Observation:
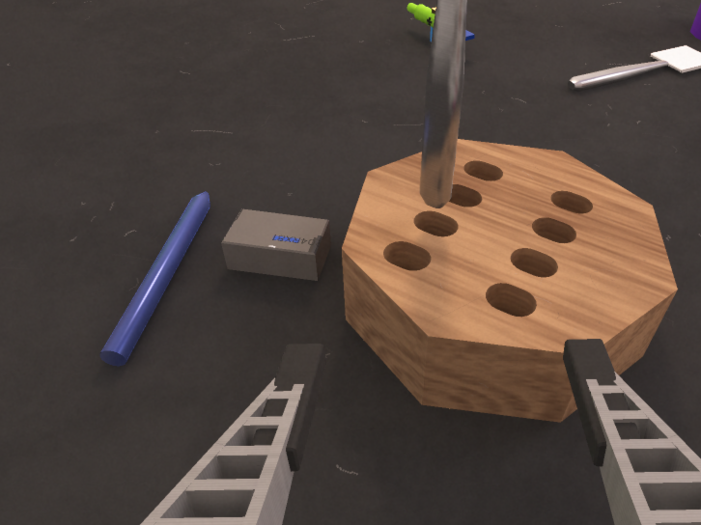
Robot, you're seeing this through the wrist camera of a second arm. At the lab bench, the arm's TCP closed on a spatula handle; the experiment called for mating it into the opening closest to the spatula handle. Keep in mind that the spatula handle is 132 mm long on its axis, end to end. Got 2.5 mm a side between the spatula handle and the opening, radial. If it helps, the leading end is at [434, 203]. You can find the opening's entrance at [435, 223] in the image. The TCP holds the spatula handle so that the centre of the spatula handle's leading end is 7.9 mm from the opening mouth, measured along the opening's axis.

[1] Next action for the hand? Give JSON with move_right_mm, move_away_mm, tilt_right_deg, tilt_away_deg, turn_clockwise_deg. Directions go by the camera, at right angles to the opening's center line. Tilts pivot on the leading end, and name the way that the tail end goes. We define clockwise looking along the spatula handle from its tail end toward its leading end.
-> {"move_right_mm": 1.2, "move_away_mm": -1.3, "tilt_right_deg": 0, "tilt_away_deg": 0, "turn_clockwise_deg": 0}
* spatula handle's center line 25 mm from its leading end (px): [439, 141]
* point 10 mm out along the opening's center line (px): [438, 201]
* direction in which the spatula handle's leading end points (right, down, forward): [-0.08, 0.72, 0.68]
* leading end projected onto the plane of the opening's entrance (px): [432, 221]
